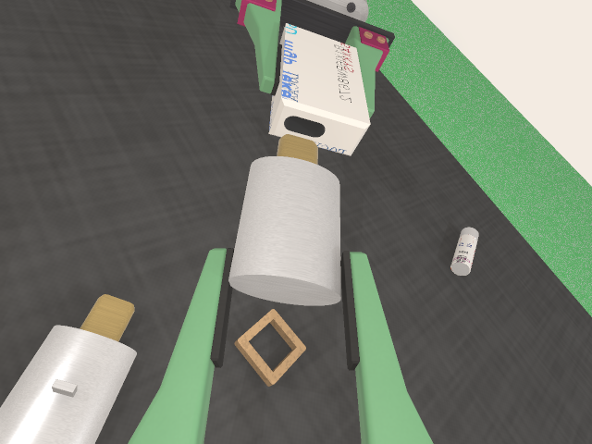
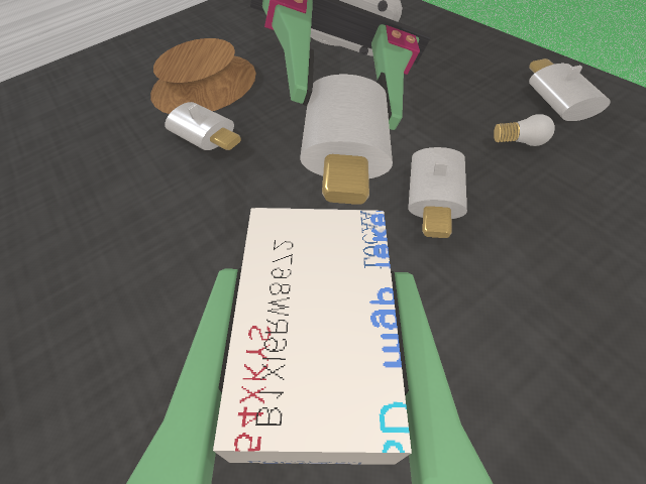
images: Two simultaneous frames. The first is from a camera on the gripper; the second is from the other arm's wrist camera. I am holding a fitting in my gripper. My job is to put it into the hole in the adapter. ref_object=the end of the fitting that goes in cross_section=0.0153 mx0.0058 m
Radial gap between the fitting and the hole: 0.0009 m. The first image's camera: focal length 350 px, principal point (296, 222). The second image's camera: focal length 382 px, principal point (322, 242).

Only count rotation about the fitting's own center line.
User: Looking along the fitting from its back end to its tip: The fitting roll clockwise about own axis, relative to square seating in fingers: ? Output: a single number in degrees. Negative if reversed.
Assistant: 14.7
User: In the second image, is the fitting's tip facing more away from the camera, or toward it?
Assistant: Toward
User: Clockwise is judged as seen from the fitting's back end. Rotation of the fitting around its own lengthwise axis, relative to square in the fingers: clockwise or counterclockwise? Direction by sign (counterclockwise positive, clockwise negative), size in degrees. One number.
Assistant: -14.7
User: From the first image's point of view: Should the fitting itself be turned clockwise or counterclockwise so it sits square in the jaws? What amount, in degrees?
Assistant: Counterclockwise, 14.7°
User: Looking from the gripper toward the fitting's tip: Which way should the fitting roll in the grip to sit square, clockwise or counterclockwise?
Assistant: Counterclockwise
